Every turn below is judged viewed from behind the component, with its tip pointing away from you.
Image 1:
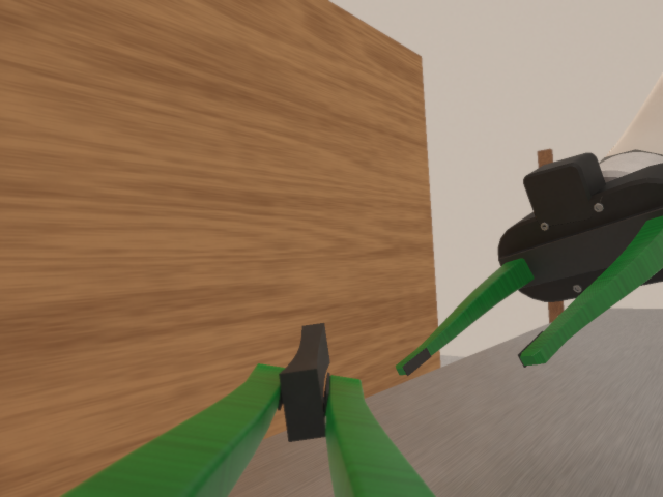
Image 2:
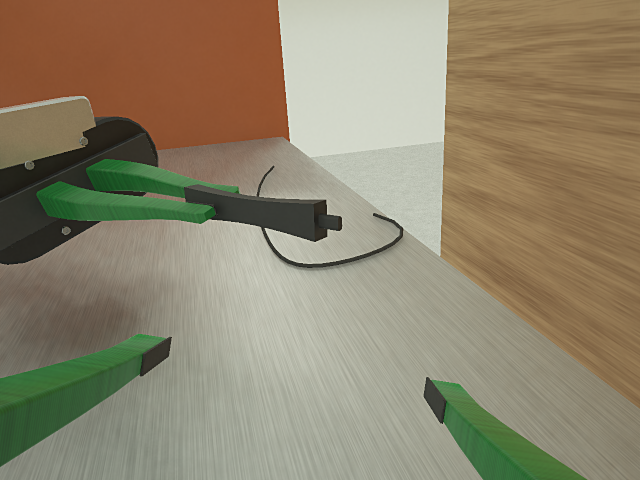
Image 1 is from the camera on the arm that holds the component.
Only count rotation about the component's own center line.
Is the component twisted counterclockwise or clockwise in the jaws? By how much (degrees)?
17° counterclockwise
